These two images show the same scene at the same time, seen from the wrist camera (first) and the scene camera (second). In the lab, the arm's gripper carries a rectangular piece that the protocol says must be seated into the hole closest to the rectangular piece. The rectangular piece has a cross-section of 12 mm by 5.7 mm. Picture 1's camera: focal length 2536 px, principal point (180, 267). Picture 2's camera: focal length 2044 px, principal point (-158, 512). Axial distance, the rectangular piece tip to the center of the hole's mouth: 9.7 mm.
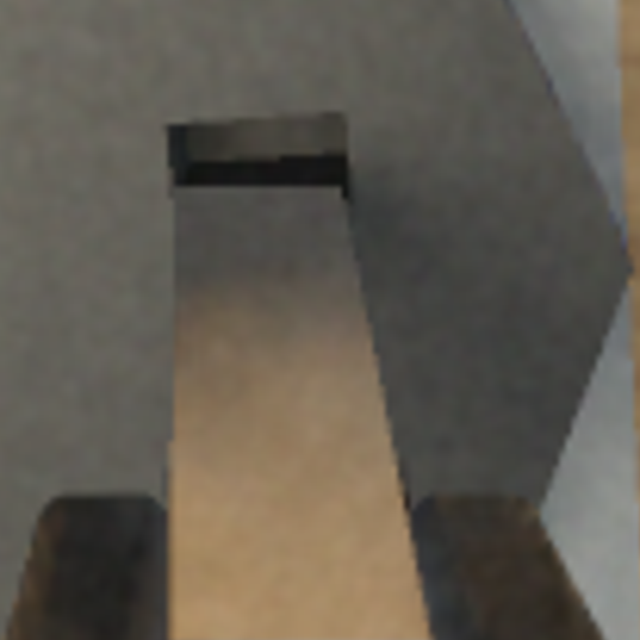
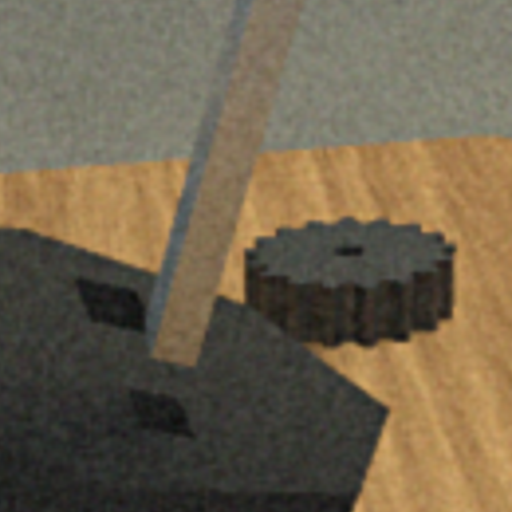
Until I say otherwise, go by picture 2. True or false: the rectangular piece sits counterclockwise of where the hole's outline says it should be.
False.

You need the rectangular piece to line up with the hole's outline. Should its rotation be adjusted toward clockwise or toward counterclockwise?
It should be adjusted toward counterclockwise.
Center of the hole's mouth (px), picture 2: (160, 412)
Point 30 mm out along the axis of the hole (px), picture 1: (240, 277)
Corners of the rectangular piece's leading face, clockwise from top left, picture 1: (174, 185), (340, 185), (338, 259), (174, 259)
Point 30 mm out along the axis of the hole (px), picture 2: (232, 199)
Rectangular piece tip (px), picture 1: (257, 222)
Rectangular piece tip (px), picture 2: (169, 342)
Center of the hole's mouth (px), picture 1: (259, 165)
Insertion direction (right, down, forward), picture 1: [0.07, -0.28, 0.96]
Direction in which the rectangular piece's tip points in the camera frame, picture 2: [-0.18, 0.85, 0.49]
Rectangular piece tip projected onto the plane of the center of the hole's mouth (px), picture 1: (262, 188)

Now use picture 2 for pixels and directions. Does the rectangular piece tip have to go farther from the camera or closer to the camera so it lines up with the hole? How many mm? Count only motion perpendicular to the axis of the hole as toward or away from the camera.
1 mm farther

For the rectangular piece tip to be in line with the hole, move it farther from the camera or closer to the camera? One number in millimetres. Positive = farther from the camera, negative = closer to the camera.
1
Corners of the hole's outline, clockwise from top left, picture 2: (125, 386), (177, 398), (197, 439), (142, 428)

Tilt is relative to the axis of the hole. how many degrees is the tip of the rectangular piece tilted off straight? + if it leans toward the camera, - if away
-4°

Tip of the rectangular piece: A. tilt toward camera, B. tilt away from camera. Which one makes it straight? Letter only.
A
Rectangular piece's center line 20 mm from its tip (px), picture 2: (211, 199)
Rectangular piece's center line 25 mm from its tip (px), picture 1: (268, 346)
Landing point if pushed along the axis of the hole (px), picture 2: (147, 410)

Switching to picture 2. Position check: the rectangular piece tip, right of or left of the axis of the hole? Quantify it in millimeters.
2 mm left

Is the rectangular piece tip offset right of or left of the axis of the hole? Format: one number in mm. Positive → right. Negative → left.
-2

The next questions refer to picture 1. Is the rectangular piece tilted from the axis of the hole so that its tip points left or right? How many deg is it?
4° left

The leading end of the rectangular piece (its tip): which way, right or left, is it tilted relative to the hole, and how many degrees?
Left, 4°
